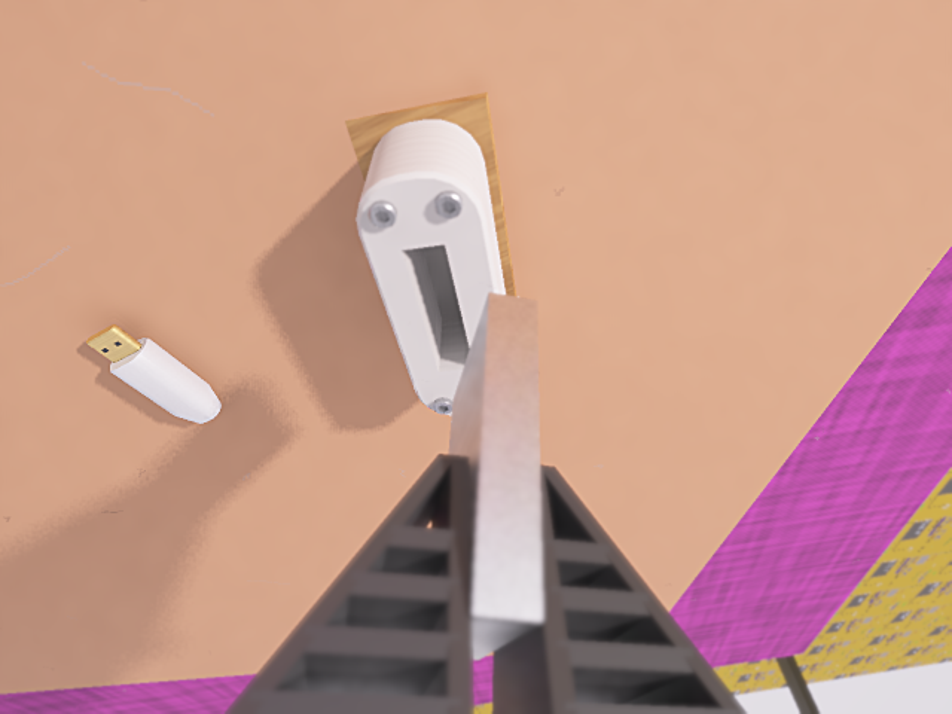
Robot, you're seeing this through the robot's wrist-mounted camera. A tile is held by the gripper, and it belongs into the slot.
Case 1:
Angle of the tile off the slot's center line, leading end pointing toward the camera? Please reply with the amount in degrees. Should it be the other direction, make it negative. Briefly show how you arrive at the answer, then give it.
If it were straight, the tile would be seen about 44° from end-on
It's seen about 55° from end-on
Its rear end leans 55 - 44 = 11° away from the camera, so its leading end points toward the camera
Final answer: 11
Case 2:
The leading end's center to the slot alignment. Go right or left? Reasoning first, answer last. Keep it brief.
Leading end at [489, 355], slot at [441, 314]
Gap along the axis ≈ 17.0 mm
Pushed straight in, it lands at [488, 288]
Its miss has a component of 46.1 px right
Scale that way ≈ 5.55 px/mm
Offset = 46.1 / 5.55 = 8.3 mm
Final answer: Left
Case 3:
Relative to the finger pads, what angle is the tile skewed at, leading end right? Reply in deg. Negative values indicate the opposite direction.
1
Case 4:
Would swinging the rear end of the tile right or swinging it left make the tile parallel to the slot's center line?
Right
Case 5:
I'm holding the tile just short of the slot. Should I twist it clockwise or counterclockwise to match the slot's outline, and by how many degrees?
Counterclockwise, 21 degrees.
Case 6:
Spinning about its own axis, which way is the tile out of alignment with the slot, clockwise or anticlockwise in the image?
It's out clockwise.
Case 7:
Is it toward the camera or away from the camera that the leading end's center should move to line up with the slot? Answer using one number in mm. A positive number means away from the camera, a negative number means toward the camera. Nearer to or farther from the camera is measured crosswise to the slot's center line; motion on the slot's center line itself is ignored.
6.5
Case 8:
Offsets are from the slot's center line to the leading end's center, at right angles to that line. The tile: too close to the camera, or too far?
Too close
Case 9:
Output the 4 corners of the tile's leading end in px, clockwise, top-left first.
[489, 290], [537, 299], [490, 403], [453, 398]
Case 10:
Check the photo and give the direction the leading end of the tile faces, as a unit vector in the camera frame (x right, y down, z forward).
[0.04, -0.82, 0.57]
